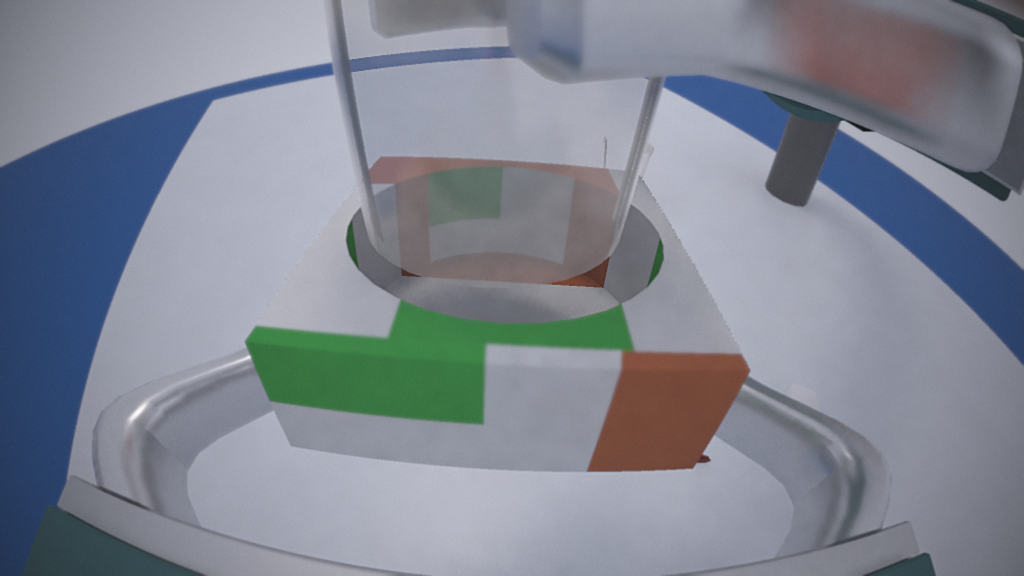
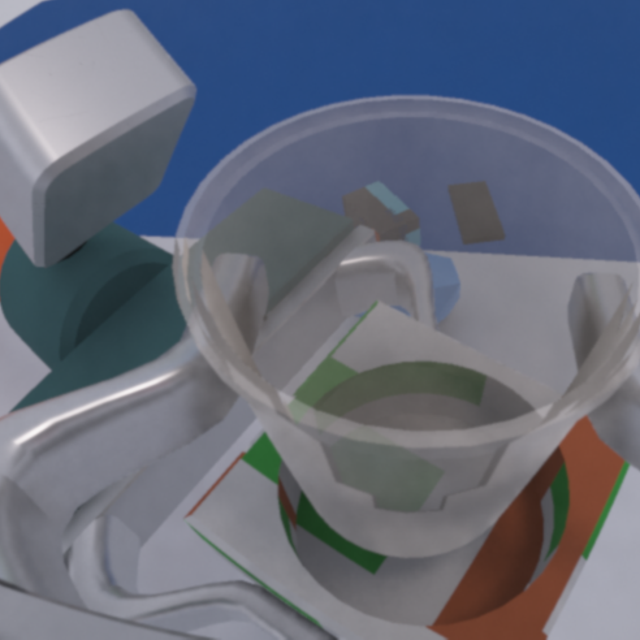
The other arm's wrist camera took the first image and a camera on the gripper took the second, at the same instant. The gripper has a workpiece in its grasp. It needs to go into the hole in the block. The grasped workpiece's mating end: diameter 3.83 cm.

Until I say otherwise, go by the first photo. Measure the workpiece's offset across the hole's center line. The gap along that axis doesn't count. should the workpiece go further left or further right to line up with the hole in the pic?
further right
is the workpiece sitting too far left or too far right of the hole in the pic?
too far left
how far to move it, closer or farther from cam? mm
farther, 4.5 mm
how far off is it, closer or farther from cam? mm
closer, 4.5 mm
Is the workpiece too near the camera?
Yes
